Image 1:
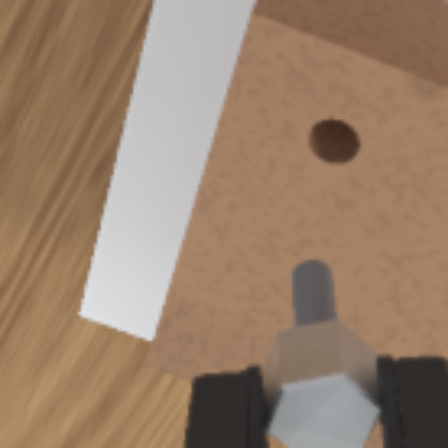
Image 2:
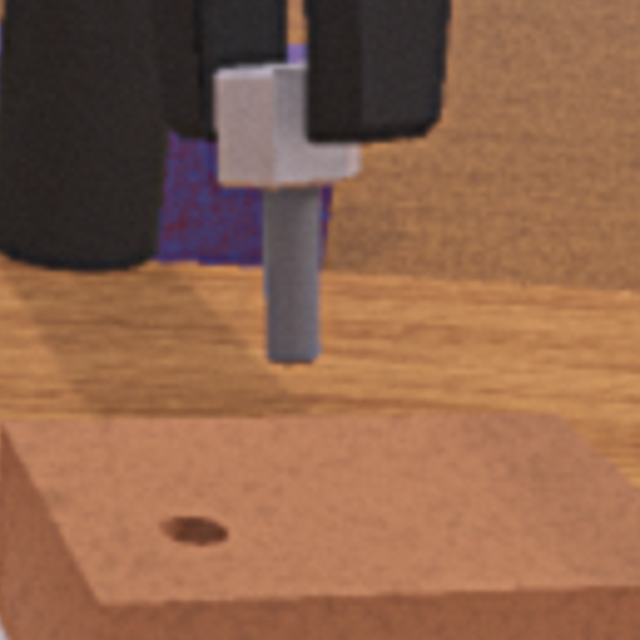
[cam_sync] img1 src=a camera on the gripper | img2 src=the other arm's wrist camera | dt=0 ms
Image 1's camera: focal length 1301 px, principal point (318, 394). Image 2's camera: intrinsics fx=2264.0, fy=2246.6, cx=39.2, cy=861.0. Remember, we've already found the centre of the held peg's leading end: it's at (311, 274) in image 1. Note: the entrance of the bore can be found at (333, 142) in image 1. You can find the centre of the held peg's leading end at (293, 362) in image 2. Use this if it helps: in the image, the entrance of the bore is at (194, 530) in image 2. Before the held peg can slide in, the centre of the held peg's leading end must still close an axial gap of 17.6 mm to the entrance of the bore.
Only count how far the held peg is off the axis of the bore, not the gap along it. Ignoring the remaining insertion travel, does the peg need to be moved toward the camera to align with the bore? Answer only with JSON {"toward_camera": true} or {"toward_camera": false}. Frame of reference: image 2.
{"toward_camera": true}
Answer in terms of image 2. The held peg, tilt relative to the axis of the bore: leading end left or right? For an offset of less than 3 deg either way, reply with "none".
Right
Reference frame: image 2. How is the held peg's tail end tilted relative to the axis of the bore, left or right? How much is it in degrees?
Left, 9 deg
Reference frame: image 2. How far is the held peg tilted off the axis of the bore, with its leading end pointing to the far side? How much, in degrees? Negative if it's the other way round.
-11
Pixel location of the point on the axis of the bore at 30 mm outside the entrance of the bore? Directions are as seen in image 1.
(291, 269)
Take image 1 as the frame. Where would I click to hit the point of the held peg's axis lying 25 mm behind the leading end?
(321, 396)
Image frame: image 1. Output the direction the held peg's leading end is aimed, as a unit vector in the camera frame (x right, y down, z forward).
[-0.05, -0.67, 0.74]
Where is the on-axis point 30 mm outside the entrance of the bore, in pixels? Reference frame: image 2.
(227, 255)
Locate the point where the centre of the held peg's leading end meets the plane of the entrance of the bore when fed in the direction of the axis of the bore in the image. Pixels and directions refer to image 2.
(272, 515)
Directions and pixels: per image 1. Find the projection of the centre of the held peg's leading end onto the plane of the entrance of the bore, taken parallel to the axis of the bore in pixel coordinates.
(334, 202)
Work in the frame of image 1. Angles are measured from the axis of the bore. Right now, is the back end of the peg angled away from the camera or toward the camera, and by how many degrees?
Toward the camera, 4 degrees
